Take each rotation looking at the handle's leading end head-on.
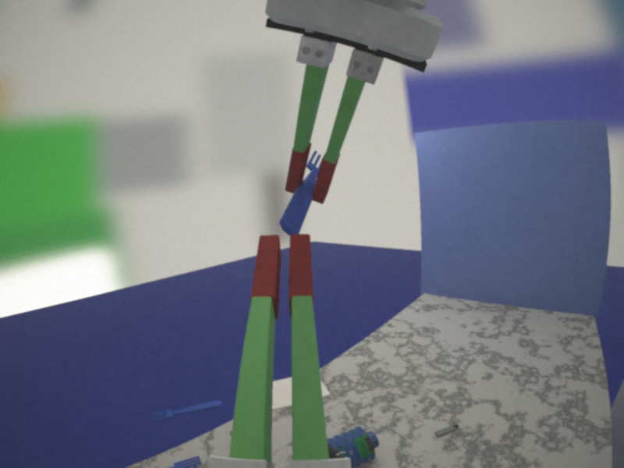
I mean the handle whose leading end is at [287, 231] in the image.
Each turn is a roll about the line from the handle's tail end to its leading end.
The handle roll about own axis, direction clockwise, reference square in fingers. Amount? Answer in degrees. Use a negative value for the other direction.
28
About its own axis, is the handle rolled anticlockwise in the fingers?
No
